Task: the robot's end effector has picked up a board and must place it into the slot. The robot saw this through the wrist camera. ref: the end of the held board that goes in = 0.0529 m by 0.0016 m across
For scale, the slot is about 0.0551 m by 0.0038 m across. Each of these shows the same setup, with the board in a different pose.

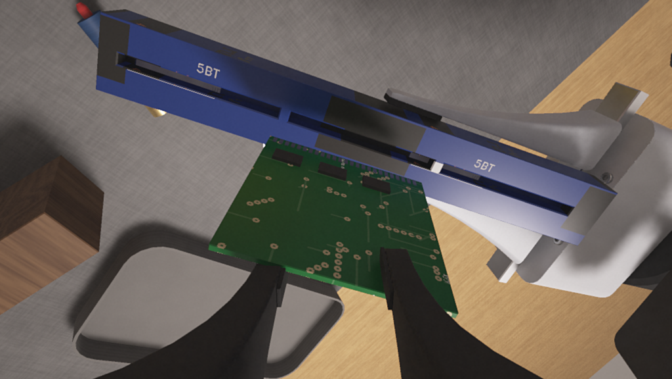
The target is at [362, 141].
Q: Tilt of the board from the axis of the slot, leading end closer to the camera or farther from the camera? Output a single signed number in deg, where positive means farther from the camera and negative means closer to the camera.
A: -1
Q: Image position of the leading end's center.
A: [346, 161]
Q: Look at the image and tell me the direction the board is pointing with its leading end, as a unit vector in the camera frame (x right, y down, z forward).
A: [0.06, -0.48, 0.87]

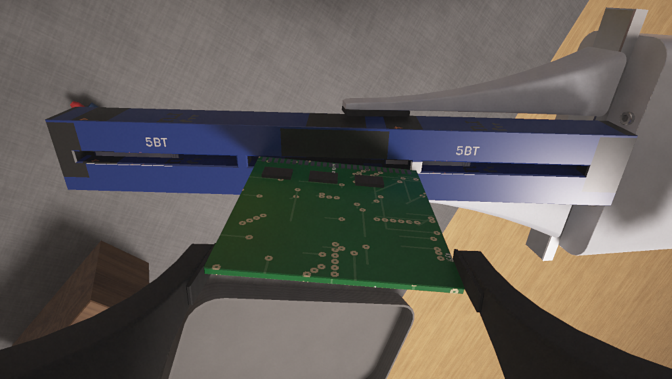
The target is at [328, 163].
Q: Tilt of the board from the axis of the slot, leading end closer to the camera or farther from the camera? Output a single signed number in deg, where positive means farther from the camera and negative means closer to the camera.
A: 0
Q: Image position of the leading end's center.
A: [338, 165]
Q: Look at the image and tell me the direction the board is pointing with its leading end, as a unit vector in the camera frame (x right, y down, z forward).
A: [0.01, -0.45, 0.89]

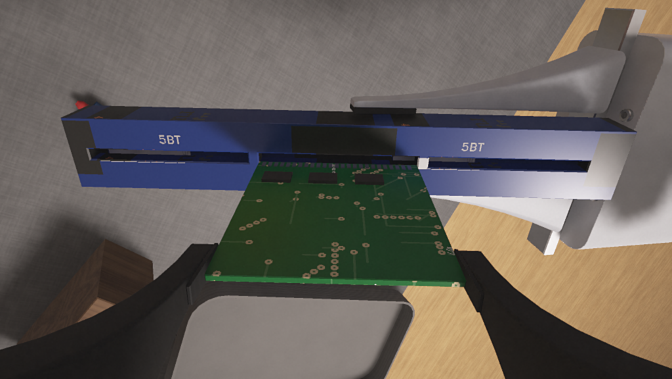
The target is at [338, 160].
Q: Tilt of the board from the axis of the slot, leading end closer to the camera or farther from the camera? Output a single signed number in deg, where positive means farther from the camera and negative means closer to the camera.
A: 0
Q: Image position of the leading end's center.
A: [338, 165]
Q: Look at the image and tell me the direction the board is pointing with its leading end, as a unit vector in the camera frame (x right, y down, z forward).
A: [0.01, -0.45, 0.89]

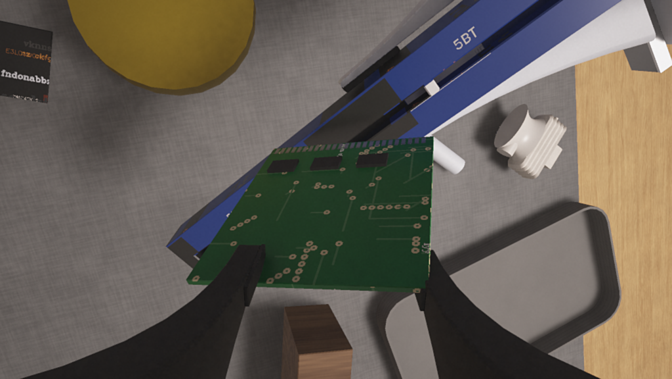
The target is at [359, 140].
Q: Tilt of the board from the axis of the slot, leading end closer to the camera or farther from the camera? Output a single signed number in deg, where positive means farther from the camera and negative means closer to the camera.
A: -8
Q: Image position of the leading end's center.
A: [349, 144]
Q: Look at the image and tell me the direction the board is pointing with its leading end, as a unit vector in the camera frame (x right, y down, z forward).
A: [0.21, -0.58, 0.78]

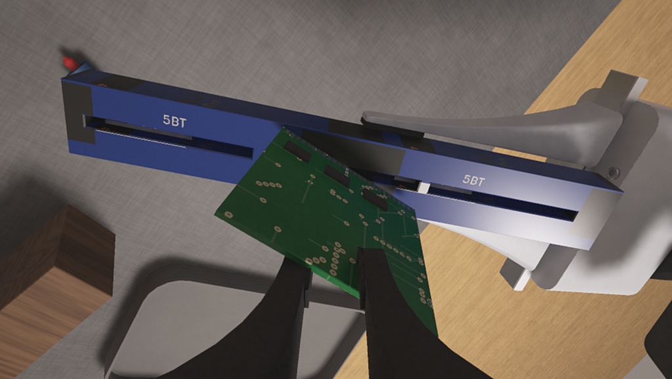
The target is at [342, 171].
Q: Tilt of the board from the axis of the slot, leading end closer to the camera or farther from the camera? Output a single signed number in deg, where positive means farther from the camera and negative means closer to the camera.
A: 3
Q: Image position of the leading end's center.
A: [349, 171]
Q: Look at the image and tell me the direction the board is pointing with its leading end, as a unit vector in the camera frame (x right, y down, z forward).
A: [0.10, -0.41, 0.90]

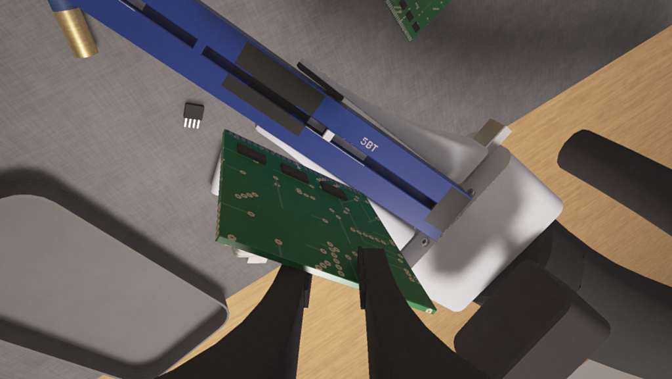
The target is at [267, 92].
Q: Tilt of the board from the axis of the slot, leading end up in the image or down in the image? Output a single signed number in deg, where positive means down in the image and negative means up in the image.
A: -6
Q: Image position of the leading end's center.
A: [299, 165]
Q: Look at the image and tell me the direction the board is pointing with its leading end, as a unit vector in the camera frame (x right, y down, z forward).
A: [-0.23, -0.45, 0.86]

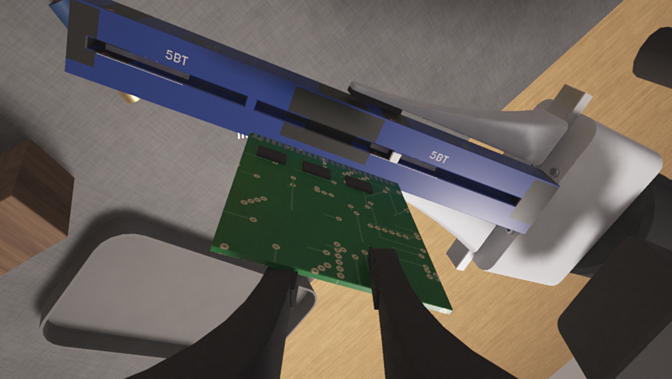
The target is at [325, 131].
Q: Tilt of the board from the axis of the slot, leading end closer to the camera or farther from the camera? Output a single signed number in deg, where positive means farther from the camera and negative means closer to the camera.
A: -1
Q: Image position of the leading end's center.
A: [326, 160]
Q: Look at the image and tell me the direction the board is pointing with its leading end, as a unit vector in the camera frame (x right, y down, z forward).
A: [-0.07, -0.49, 0.87]

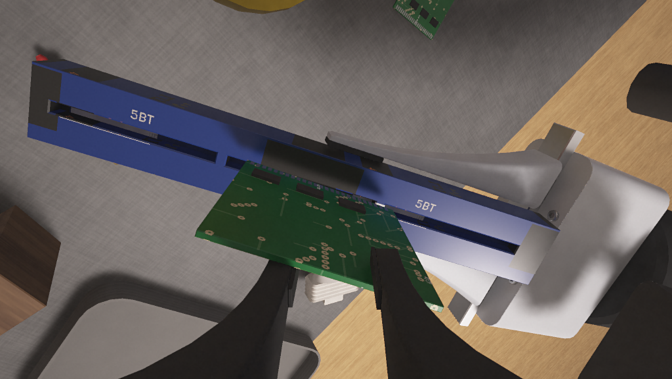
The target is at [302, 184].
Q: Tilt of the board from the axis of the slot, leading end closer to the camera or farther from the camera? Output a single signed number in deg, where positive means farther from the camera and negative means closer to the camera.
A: 3
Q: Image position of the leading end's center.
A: [321, 187]
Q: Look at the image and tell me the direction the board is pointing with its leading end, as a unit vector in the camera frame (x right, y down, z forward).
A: [-0.05, -0.30, 0.95]
